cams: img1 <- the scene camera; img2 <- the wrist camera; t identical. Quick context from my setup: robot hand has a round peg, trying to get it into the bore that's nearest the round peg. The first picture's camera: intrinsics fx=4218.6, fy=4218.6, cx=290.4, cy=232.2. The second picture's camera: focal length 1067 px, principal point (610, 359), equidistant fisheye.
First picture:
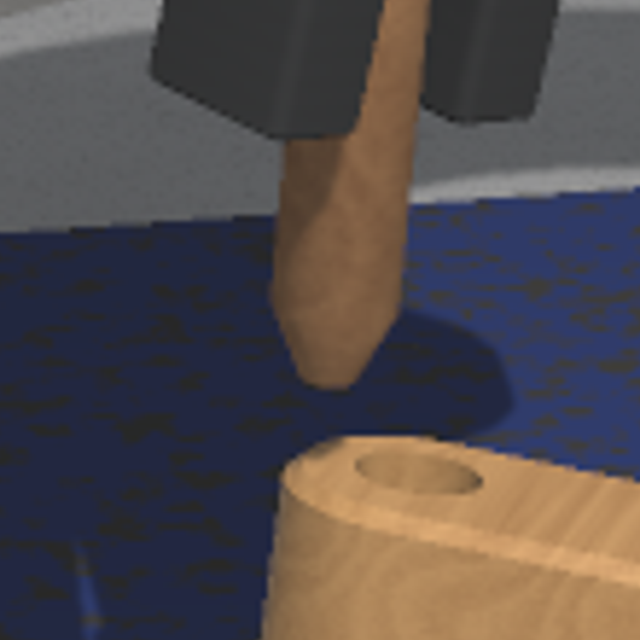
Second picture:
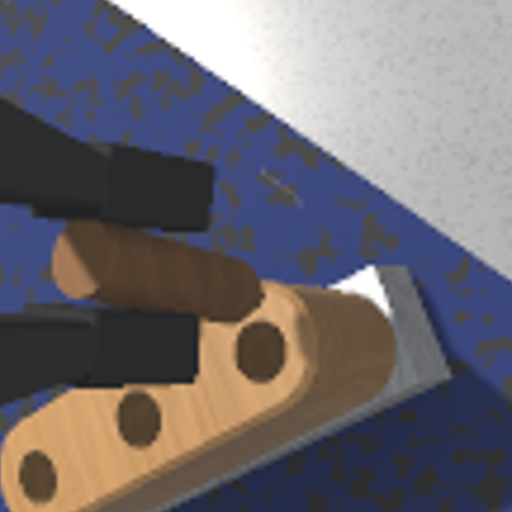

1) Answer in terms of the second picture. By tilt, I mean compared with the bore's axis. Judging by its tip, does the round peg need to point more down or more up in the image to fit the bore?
up
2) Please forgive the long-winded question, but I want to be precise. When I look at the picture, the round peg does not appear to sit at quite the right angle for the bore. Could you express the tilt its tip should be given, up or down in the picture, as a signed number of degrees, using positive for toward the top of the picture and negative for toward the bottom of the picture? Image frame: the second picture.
+4°
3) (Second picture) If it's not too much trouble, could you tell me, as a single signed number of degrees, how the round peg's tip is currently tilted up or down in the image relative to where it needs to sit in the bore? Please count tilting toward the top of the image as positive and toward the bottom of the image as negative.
-4°
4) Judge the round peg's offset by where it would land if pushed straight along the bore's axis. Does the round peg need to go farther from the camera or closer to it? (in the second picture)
Farther from the camera, by 4 mm.
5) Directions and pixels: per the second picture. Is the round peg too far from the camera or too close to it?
Too close to the camera, by 4 mm.
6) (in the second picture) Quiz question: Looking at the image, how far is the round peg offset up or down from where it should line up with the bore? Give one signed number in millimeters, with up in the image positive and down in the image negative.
+9 mm
